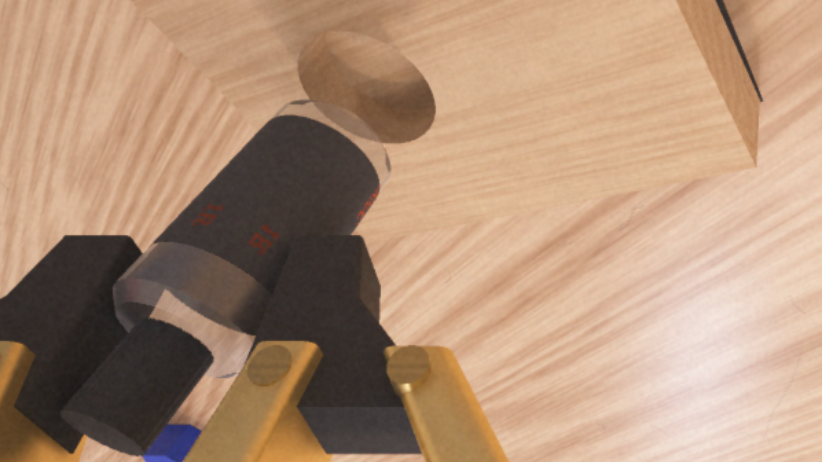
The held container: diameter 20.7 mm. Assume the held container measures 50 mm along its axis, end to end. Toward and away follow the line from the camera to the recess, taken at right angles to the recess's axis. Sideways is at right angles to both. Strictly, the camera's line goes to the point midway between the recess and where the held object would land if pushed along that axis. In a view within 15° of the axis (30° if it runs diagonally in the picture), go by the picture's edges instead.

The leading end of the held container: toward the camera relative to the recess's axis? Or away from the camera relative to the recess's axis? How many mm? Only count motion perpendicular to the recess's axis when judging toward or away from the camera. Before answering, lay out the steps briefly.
Leading end at [339, 140], recess at [366, 91]
Gap along the axis ≈ 10.8 mm
Pushed straight in, it lands at [368, 98]
Its miss has a component of 5.2 px away from the camera
Scale that way ≈ 3.69 px/mm
Offset = 5.2 / 3.69 = 1.4 mm
Answer: Away, 1.4 mm
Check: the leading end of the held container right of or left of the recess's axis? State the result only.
Right
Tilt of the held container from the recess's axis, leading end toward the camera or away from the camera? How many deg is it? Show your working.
If it were straight, the held container would be seen about 54° from end-on
It's seen about 56° from end-on
Its back end leans 56 - 54 = 2° away from the camera, so its leading end points toward the camera
Answer: Toward, 2 deg
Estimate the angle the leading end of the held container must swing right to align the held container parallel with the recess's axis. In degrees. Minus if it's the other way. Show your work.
Leading end at [339, 140]
50 mm back along its center line: [104, 431]
If it were straight, that would be at [130, 438]
The difference has a component of 25.8 px left
At about 9.28 px/mm, that's 25.8 / 9.28 = 2.8 mm
Its back end leans asin(2.8 / 50) = 3° that way, so its leading end points right
Answer: -3
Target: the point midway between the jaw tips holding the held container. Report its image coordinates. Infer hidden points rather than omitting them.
[228, 262]
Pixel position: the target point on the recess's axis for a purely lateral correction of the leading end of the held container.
[337, 132]
